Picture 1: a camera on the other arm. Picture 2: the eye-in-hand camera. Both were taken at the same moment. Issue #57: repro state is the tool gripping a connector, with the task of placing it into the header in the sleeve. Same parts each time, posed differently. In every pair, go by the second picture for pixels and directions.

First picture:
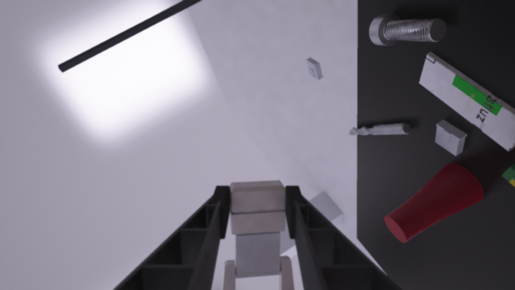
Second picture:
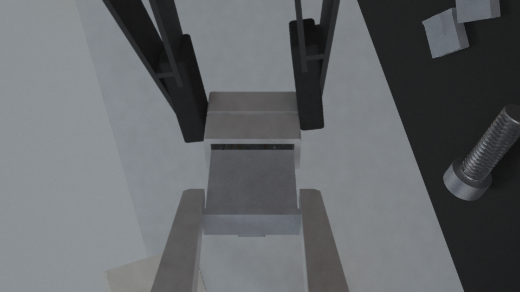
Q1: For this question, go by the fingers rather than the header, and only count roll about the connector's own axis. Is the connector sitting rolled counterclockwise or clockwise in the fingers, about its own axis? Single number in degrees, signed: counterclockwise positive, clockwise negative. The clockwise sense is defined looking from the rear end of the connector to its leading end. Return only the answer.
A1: 0

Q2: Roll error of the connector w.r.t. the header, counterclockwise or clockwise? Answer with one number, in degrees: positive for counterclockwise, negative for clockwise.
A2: 0

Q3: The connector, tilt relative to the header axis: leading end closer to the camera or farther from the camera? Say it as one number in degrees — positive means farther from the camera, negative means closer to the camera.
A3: 0

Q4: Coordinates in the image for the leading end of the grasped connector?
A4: (252,158)

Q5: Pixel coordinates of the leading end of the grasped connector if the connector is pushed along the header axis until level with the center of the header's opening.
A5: (252,154)

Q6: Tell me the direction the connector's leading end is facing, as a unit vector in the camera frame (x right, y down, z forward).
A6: [0.00, -0.67, 0.74]

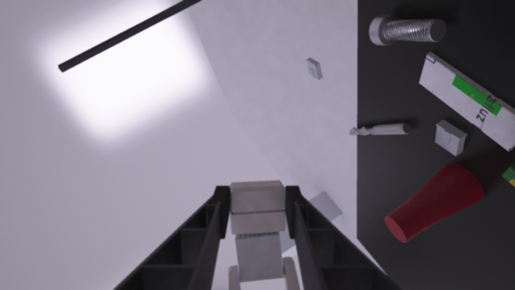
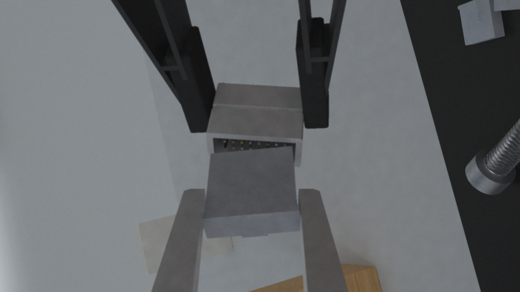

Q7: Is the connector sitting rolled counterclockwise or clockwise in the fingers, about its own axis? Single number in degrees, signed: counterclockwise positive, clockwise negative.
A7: 7

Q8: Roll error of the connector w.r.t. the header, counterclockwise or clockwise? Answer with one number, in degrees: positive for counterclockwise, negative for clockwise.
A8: 7

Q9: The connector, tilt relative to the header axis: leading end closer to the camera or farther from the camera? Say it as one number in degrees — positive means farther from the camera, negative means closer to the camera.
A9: 5

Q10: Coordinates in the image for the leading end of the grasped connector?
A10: (252,158)

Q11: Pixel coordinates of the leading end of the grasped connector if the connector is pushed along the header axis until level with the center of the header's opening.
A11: (254,150)

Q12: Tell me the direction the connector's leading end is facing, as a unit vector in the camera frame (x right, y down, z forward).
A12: [0.00, -0.67, 0.74]

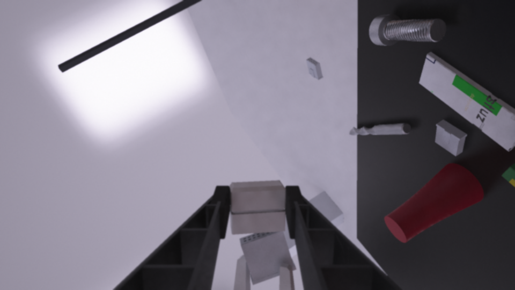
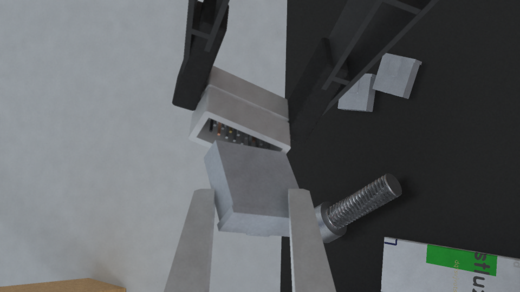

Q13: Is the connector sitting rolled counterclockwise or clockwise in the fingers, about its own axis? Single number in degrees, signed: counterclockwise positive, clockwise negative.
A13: -30

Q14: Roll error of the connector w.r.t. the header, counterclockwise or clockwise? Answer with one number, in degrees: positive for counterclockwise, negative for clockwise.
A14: 0

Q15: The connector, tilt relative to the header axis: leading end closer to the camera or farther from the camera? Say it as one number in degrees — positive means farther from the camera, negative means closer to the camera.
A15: -7

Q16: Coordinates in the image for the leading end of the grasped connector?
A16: (245,154)

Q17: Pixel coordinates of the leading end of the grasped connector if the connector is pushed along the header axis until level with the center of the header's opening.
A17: (245,145)

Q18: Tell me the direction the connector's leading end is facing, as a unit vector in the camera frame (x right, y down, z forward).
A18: [-0.26, -0.74, 0.62]

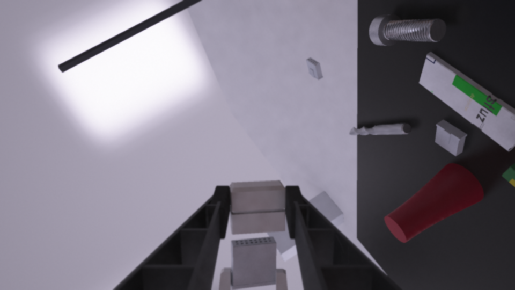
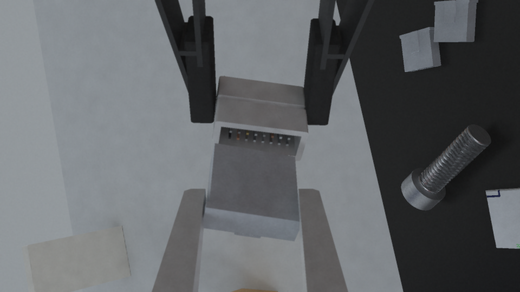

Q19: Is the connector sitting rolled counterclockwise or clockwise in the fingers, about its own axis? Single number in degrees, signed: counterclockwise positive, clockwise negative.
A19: -13

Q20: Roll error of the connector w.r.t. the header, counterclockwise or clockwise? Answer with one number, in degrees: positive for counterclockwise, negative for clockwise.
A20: -4

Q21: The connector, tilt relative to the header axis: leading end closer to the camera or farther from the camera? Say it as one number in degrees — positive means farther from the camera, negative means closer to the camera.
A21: 1

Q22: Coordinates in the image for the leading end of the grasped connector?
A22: (252,158)

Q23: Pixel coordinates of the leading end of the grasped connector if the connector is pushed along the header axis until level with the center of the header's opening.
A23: (252,140)

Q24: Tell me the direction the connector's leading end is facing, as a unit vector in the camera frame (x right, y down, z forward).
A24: [0.00, -0.67, 0.74]

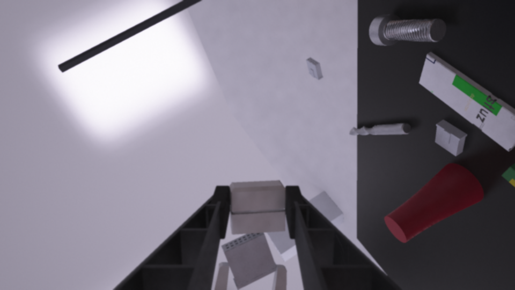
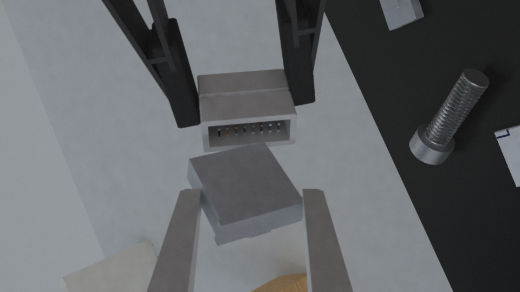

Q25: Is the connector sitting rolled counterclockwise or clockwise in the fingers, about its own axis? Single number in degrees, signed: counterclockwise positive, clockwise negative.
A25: -10

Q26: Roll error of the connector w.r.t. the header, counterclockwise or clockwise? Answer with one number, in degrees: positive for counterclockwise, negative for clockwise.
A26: -9

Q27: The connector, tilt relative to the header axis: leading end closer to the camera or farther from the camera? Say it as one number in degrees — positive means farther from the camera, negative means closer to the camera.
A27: -5

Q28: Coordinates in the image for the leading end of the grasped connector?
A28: (226,159)

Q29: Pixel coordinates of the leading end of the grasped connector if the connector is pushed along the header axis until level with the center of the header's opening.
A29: (223,141)

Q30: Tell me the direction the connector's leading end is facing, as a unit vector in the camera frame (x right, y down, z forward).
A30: [-0.44, -0.66, 0.61]
